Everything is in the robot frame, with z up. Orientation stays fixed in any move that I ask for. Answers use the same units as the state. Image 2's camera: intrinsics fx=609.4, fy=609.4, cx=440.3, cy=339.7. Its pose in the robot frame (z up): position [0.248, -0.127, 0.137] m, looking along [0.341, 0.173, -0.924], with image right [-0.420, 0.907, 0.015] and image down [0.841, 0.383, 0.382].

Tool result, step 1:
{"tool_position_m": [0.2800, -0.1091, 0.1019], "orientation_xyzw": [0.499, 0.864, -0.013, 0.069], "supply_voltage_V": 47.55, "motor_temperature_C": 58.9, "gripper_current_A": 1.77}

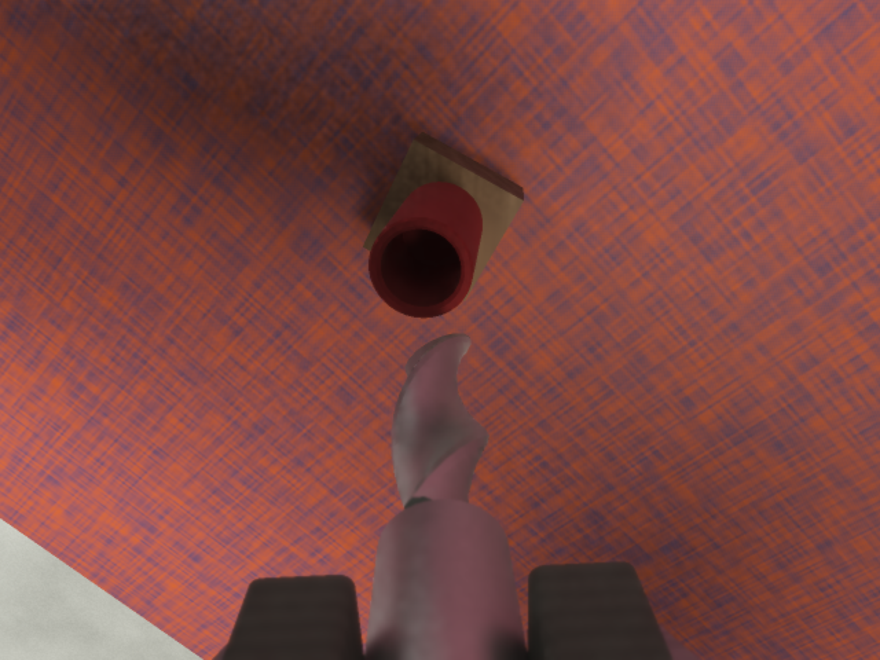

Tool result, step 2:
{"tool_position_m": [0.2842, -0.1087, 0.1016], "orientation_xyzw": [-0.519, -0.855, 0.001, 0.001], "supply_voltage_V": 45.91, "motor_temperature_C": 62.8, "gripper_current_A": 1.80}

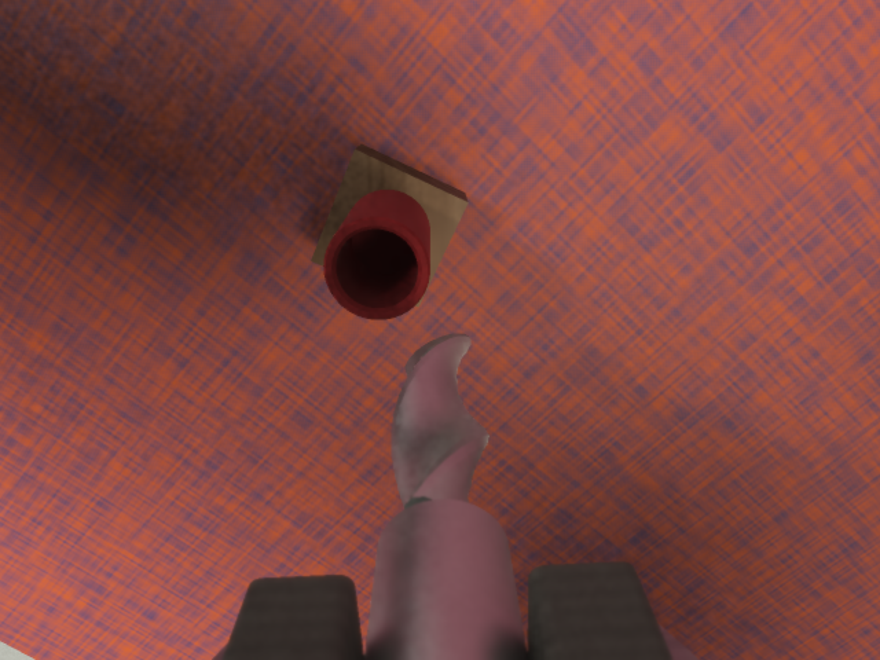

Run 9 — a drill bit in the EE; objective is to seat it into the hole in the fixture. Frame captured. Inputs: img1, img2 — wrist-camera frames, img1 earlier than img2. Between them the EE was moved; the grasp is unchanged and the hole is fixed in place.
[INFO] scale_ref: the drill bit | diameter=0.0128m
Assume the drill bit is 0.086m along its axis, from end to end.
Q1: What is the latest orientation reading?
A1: [-0.519, -0.855, 0.001, 0.001]
